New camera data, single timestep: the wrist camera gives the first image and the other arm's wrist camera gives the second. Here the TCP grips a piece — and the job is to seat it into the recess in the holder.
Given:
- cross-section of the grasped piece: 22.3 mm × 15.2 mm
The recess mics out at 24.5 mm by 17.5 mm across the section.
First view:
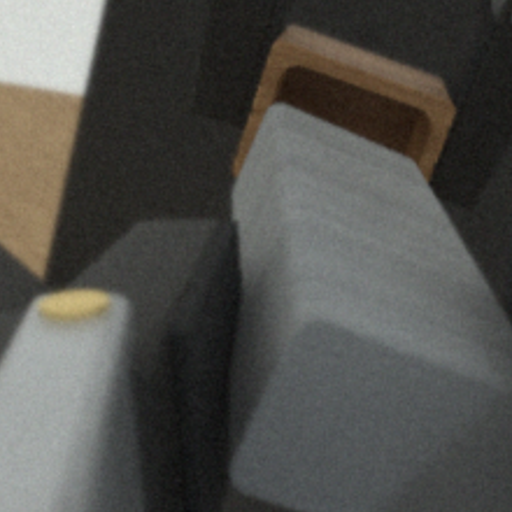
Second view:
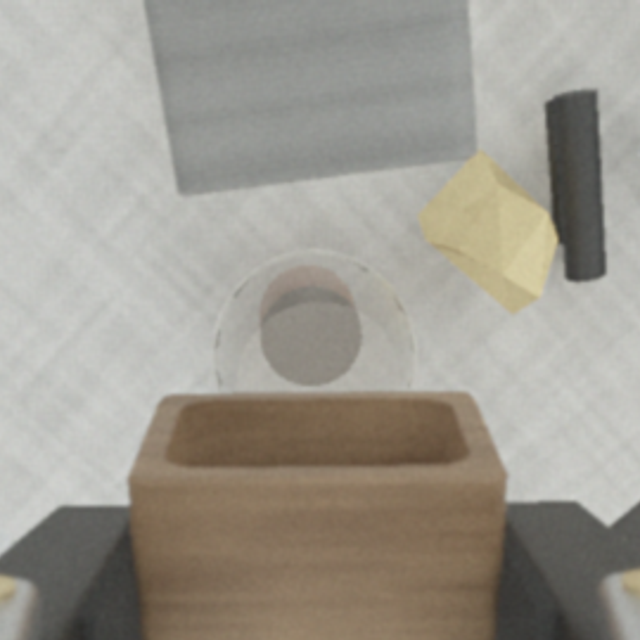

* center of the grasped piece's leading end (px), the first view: (325, 182)
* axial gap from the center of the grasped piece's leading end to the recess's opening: 21 mm
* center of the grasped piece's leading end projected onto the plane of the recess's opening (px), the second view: (331, 421)
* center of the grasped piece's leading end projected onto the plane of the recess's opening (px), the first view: (330, 152)
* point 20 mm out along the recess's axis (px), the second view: (314, 180)

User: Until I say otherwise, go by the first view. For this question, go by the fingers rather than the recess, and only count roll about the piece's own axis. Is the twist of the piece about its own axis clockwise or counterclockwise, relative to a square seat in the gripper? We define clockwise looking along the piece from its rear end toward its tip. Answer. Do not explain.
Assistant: clockwise

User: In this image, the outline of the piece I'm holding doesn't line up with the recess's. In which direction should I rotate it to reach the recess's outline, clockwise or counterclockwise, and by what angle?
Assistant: Counterclockwise, 5°.

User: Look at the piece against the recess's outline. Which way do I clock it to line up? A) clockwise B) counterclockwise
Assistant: B
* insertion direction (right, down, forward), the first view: [0.01, -0.35, 0.94]

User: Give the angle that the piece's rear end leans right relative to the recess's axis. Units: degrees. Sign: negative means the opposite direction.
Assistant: 6
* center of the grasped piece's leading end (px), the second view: (330, 165)
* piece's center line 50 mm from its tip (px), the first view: (365, 325)
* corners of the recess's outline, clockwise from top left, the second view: (183, 400), (450, 397), (474, 465), (159, 468)
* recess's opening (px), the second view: (316, 430)

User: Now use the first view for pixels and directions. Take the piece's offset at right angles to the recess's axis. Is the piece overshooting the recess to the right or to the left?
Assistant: left

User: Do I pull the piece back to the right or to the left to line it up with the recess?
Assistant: right
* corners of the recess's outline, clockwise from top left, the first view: (285, 59), (437, 114), (397, 219), (249, 167)
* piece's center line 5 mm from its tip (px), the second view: (322, 96)
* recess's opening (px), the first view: (342, 141)
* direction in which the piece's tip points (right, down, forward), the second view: [0.13, 0.88, 0.45]

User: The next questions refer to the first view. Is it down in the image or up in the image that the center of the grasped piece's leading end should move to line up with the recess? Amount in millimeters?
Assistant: up, 2 mm

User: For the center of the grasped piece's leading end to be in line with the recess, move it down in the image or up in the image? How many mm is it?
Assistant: up, 2 mm

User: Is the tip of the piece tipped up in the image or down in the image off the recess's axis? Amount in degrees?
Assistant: up, 3°
